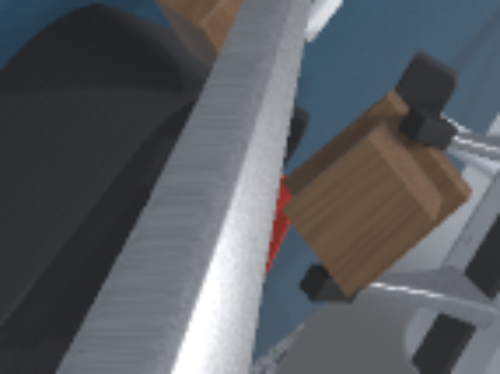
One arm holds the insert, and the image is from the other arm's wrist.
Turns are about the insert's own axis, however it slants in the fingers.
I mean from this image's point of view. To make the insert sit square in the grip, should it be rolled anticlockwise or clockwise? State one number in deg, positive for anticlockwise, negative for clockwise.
19

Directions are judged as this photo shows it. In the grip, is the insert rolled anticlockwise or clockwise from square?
clockwise
